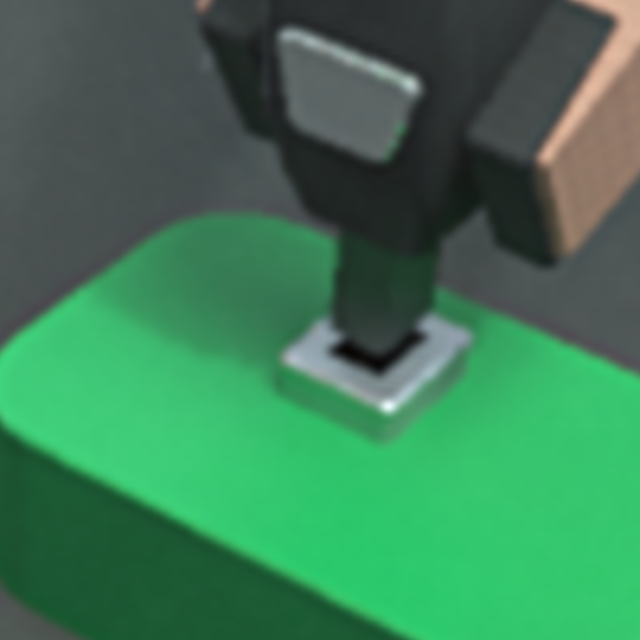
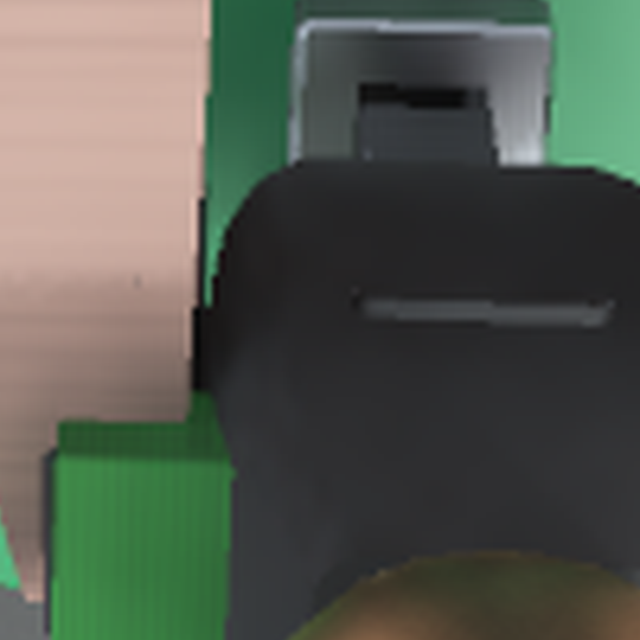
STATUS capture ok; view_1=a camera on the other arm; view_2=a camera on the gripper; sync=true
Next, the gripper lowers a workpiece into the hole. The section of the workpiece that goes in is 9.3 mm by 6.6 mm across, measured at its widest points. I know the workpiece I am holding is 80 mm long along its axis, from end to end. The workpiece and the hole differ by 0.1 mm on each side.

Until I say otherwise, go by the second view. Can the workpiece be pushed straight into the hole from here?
Yes. It's lined up and straight, so guide it straight in.
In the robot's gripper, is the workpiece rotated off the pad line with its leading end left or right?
right
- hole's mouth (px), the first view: (377, 343)
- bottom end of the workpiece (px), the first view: (380, 323)
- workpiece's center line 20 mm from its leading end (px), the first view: (401, 151)
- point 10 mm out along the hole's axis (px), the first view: (387, 261)
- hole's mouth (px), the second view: (418, 169)
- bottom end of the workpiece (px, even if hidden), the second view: (420, 187)
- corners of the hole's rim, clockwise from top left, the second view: (358, 83), (489, 87), (475, 253), (348, 249)
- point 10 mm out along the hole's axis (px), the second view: (427, 246)
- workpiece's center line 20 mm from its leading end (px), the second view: (439, 350)
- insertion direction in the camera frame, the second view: [0.04, -0.51, 0.86]
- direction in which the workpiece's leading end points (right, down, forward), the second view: [0.05, -0.50, 0.87]
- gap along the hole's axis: 0.26 cm
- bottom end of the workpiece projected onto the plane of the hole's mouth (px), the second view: (418, 169)
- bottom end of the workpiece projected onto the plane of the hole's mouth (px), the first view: (377, 343)
